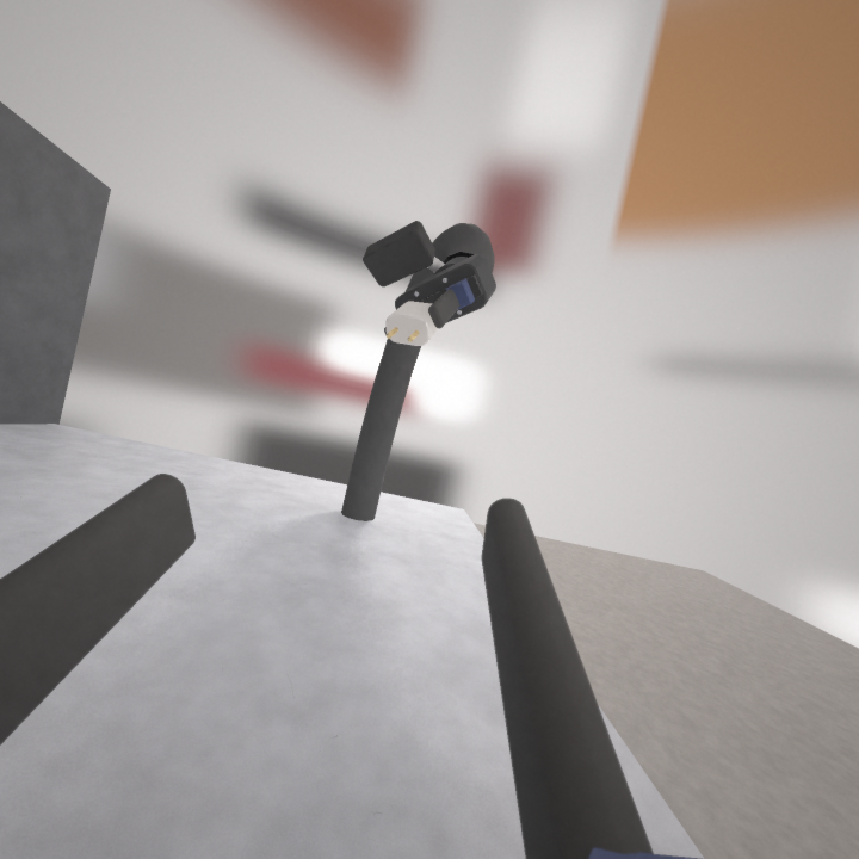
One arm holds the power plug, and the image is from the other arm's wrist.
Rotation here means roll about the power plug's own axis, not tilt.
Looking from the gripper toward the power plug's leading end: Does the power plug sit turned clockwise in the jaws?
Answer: no

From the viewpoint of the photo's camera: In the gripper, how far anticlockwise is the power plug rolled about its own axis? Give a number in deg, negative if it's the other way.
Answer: -29

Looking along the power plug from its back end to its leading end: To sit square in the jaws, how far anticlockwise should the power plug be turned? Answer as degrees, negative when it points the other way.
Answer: -29

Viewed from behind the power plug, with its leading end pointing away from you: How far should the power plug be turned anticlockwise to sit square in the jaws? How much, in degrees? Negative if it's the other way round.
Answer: -29
